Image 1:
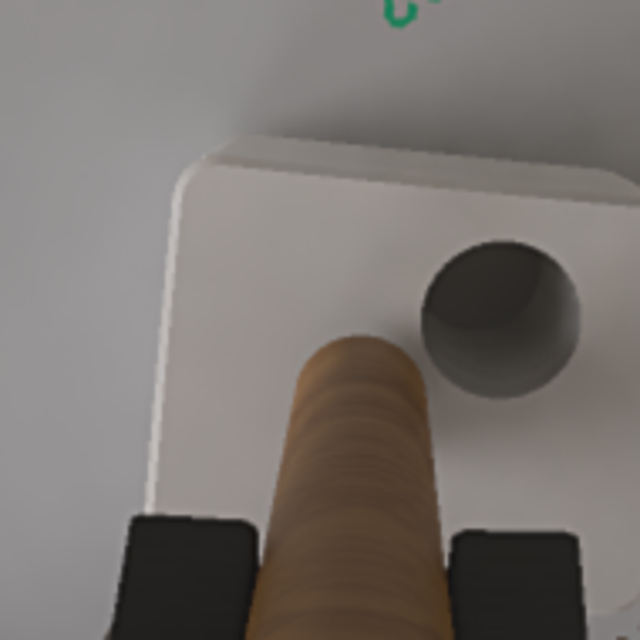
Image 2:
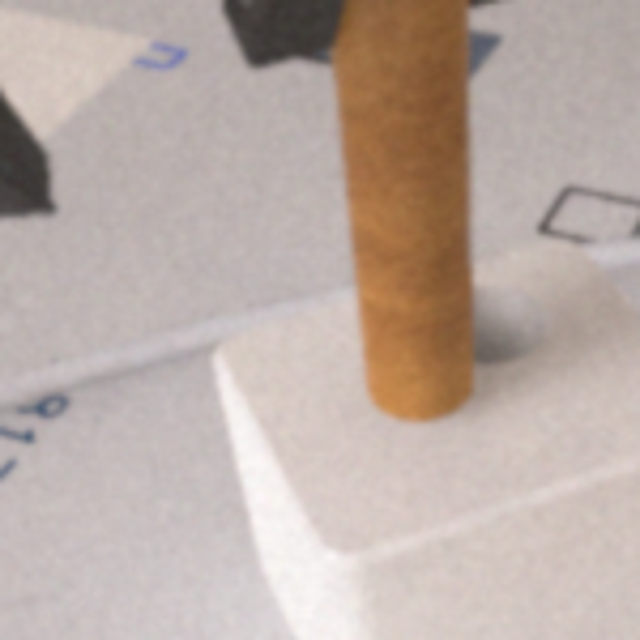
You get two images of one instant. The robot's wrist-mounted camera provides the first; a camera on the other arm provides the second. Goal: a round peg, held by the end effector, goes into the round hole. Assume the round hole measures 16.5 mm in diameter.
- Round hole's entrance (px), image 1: [501, 320]
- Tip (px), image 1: [360, 398]
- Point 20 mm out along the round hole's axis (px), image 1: [519, 359]
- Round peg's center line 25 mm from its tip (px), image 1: [356, 479]
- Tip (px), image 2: [420, 383]
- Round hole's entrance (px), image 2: [487, 323]
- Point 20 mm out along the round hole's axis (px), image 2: [482, 187]
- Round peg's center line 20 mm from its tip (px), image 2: [412, 250]
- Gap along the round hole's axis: 1.9 mm
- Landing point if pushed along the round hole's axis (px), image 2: [421, 395]
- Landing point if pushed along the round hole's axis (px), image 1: [360, 394]

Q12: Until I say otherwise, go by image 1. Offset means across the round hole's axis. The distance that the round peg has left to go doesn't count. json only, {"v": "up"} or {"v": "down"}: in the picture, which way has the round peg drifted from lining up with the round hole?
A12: {"v": "down"}

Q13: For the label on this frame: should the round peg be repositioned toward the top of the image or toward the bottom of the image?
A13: Top

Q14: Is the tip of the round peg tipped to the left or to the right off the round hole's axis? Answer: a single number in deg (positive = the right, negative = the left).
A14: 0

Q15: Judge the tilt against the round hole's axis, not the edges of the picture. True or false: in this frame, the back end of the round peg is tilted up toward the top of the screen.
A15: False

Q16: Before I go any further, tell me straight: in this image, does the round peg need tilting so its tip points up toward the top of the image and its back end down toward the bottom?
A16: No

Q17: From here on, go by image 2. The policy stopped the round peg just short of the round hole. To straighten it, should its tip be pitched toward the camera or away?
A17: Its tip should be pitched toward the camera.
